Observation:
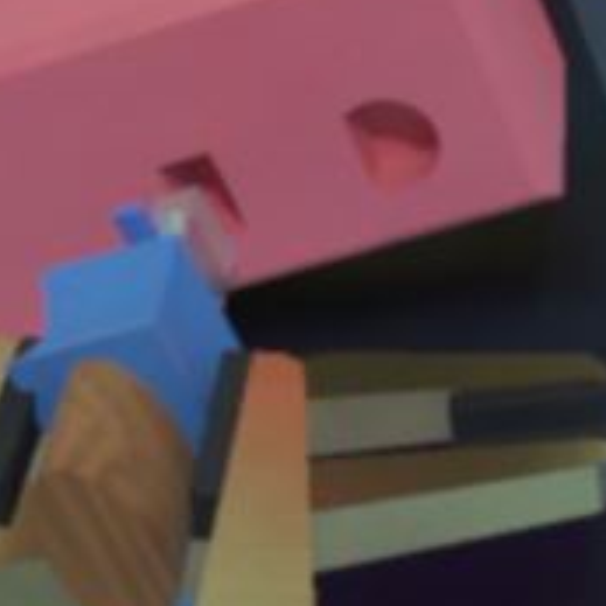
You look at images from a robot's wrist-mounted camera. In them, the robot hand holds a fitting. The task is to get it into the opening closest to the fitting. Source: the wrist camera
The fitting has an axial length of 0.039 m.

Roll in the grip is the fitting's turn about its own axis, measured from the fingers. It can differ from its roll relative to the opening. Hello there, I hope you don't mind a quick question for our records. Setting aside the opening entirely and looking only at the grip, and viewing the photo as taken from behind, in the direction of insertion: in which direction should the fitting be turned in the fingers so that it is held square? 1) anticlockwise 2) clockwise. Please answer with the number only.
2
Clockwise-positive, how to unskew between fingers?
+24°
